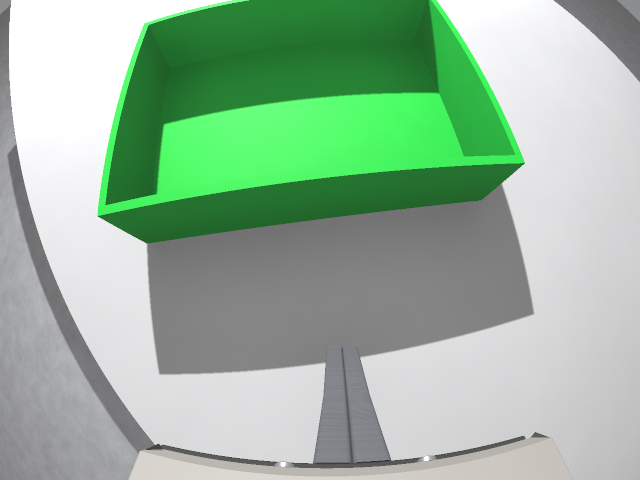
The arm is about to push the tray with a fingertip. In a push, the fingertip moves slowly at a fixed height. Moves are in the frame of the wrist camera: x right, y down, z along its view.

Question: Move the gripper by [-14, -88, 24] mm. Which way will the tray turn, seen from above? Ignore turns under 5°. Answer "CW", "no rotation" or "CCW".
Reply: no rotation
